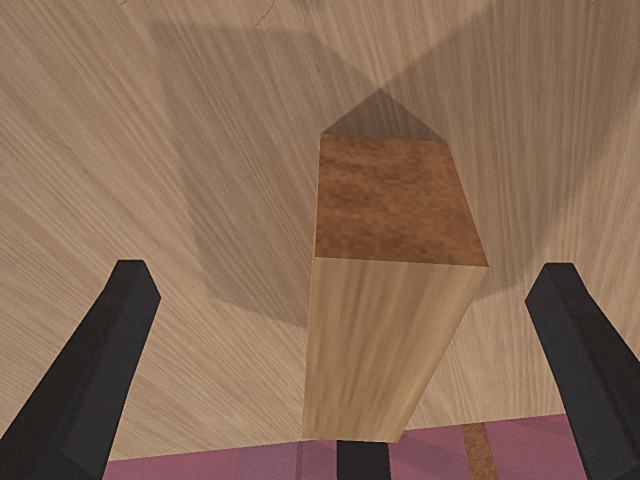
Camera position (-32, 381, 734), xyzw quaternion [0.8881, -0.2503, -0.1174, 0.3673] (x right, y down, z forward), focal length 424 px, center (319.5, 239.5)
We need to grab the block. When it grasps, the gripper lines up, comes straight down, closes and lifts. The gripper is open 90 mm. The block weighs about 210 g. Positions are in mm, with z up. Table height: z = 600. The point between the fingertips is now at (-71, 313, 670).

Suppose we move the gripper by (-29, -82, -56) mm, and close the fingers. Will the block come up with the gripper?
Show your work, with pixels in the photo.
Open fingertips: (279, 301) and (470, 303)
Their height above the table: 14 mm
Way in: clear.
The fingers overlap it by 46 mm from their tips.
Width at the pads: 46 mm
Once gripped, the pads press on it head-on.
Weight: about 210 g
Center of mass: (364, 310), 17 mm horizontally from the middle of where it's gripped
The pads can hold that.
Answer: Yes.

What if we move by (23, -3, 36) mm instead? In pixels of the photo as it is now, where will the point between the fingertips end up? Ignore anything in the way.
(476, 418)

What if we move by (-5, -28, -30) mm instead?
(368, 260)
